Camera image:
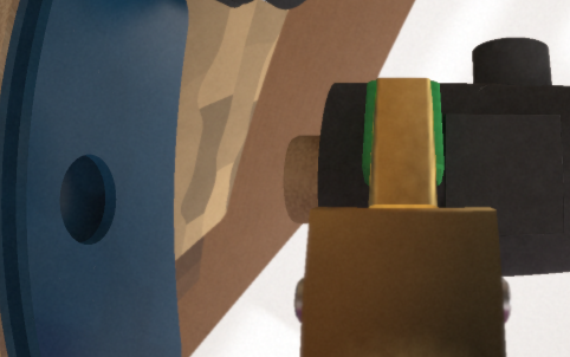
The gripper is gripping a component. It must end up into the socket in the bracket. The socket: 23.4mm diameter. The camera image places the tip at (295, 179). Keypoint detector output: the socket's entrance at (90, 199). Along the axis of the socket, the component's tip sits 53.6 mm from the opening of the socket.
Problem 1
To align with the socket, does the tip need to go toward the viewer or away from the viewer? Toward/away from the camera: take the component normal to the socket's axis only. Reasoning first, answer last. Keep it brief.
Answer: Tip at (295, 179), socket at (90, 199)
Gap along the axis ≈ 53.6 mm
Pushed straight in, it lands at (122, 172)
Its miss has a component of 31.2 px away from the viewer
Scale that way ≈ 2.2 px/mm
Offset = 31.2 / 2.2 = 14.2 mm
So: Toward

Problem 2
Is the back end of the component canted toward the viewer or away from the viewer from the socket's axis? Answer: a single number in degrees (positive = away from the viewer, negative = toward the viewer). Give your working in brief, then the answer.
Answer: If it were straight, the component would be seen about 75° from end-on
It's seen about 75° from end-on
Its back end leans 75 - 75 = 0°
So: 0

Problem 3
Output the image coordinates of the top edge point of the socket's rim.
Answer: (92, 154)

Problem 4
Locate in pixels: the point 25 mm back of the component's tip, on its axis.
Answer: (395, 180)

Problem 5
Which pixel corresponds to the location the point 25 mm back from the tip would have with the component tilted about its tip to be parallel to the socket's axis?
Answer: (395, 180)
